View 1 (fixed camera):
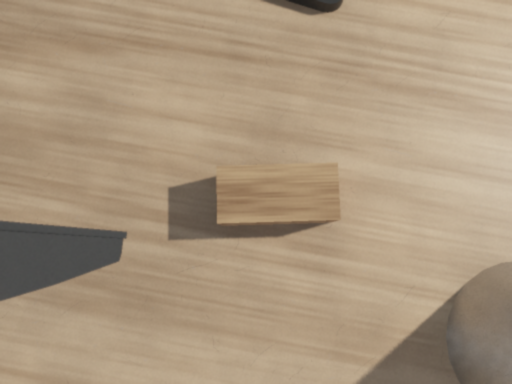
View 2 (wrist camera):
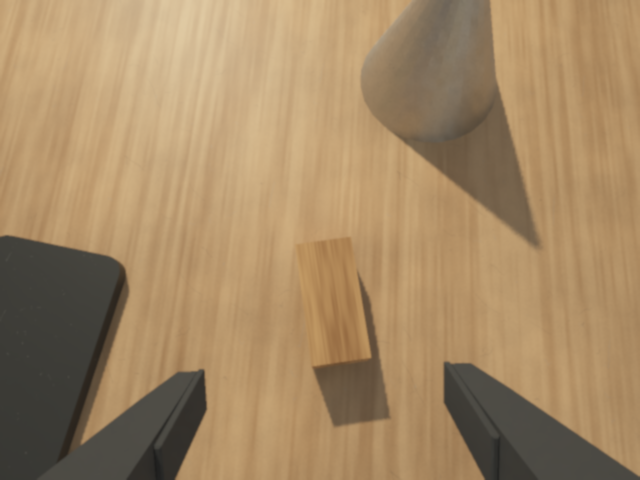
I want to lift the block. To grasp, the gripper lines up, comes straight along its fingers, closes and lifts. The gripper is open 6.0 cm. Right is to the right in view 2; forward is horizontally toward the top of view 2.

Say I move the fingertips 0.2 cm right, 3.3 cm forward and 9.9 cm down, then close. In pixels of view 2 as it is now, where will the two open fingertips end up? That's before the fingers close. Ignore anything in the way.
[264, 314] and [394, 310]

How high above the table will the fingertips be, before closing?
3.6 cm

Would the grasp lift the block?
No.
